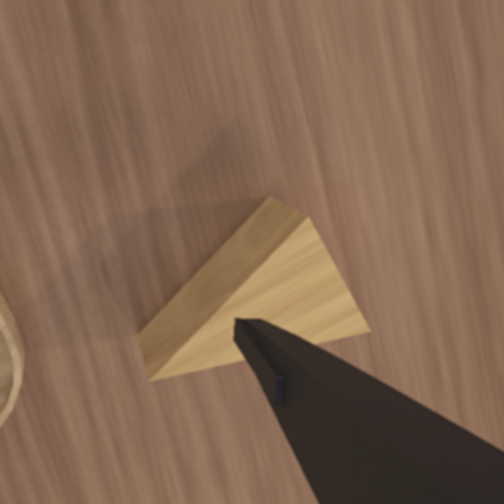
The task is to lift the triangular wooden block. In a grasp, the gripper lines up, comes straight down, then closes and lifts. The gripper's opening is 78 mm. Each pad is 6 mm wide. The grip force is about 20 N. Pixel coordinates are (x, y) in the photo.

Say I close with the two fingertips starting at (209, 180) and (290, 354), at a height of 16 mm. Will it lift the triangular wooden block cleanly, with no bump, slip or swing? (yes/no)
yes
